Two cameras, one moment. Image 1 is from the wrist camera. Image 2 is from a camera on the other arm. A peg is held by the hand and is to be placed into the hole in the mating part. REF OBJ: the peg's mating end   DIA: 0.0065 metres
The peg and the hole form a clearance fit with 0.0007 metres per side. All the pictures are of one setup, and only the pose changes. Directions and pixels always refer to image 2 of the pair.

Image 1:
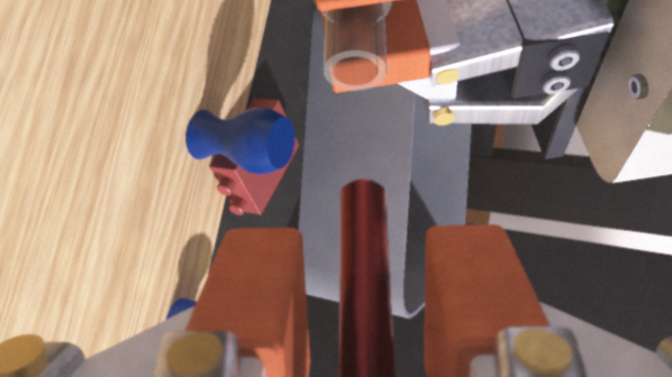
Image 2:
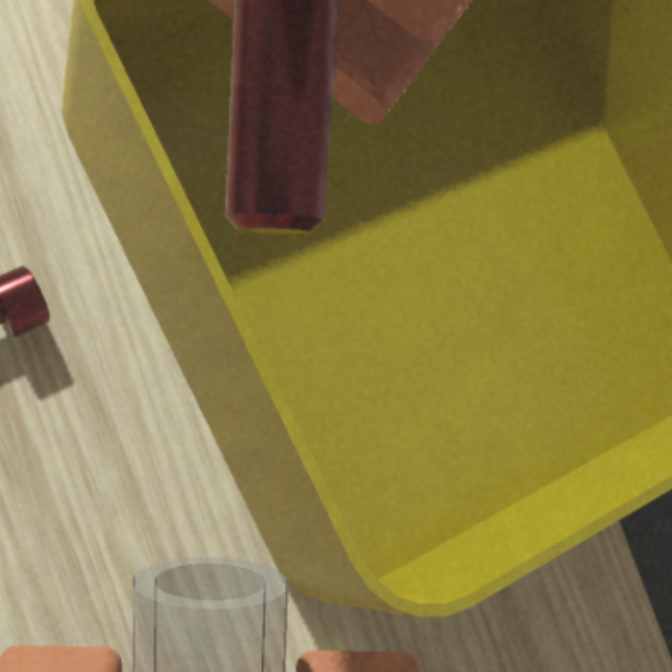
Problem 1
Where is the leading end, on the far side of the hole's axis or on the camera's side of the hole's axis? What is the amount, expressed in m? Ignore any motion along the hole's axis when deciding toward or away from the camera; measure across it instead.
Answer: camera's side, 0.0012 m
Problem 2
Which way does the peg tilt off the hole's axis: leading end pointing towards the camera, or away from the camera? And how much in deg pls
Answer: away, 1°
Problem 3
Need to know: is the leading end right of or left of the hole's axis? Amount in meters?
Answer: right, 0.0038 m
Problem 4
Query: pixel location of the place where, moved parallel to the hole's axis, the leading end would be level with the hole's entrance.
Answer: (264, 588)

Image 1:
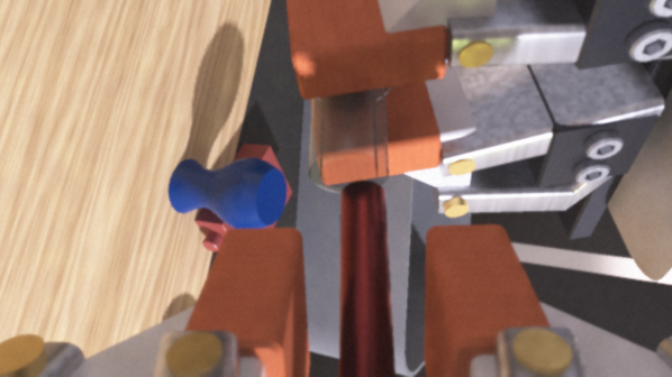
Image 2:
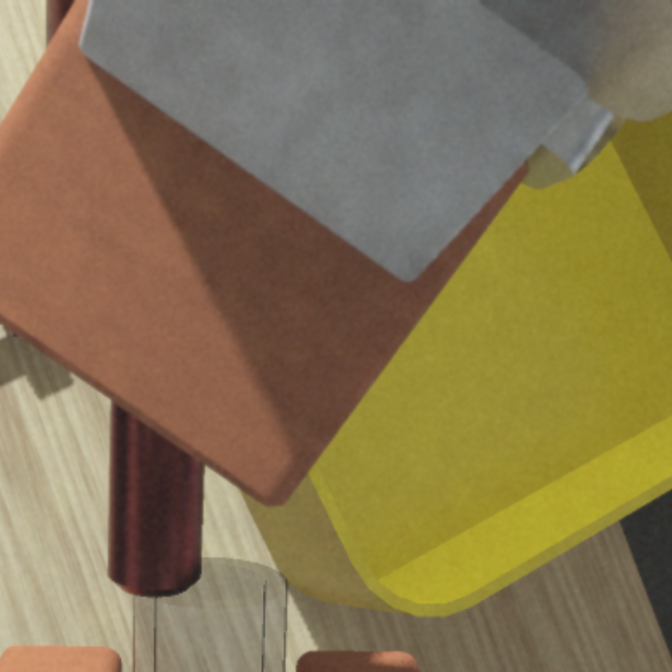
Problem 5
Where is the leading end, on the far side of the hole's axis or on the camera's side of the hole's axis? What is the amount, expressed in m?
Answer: camera's side, 0.0016 m
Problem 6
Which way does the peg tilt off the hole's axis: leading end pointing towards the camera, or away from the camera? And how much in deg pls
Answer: 0°
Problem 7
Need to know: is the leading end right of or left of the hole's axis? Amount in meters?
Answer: left, 0.0040 m
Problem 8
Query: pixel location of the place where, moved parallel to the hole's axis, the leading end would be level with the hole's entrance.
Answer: (154, 587)

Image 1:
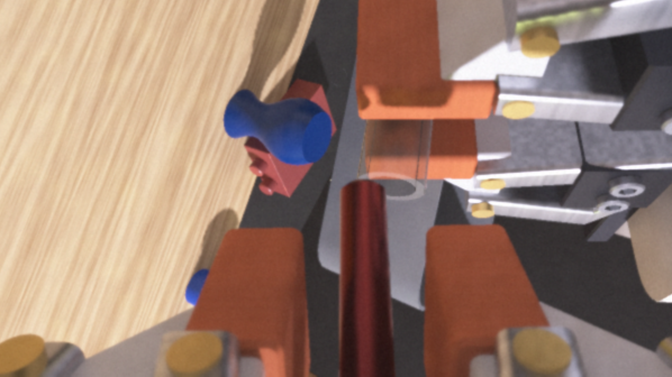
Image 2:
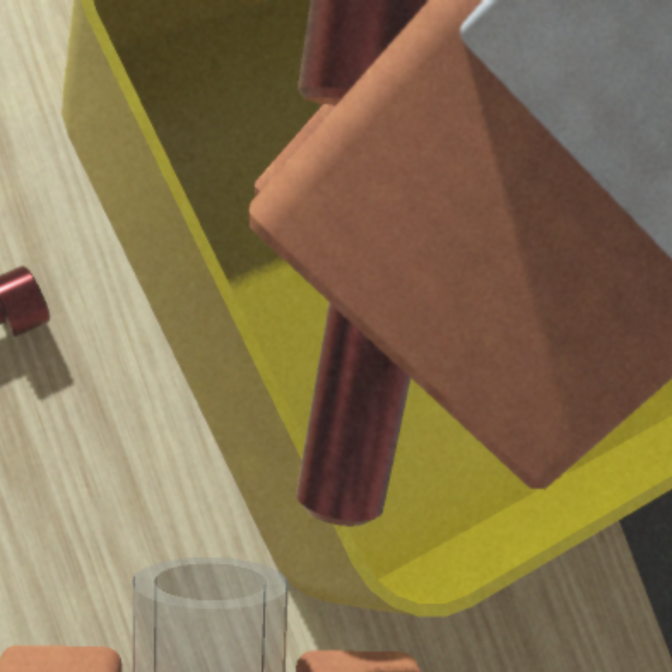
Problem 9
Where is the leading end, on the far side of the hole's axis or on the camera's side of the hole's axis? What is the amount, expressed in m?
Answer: far side, 0.0040 m
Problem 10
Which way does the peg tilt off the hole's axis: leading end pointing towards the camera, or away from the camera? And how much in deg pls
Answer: away, 10°
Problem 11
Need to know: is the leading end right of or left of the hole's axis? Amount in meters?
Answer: right, 0.0091 m
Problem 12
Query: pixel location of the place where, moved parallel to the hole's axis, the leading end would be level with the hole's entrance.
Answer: (335, 568)

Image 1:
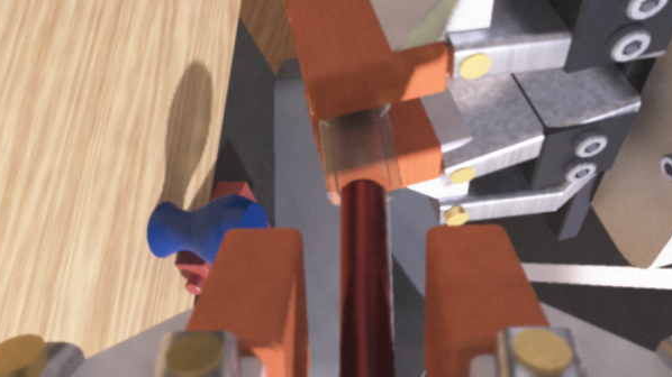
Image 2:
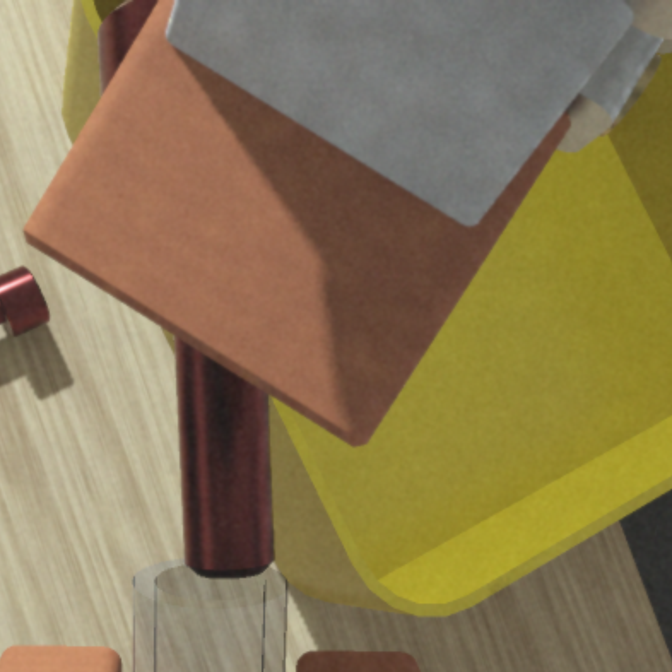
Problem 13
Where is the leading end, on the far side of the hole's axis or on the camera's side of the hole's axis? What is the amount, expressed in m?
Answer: far side, 0.0002 m
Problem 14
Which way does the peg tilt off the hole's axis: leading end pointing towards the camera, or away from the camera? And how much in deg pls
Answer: towards, 6°
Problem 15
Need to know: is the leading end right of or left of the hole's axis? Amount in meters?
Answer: right, 0.0014 m
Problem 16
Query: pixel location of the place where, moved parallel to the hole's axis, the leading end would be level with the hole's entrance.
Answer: (230, 580)
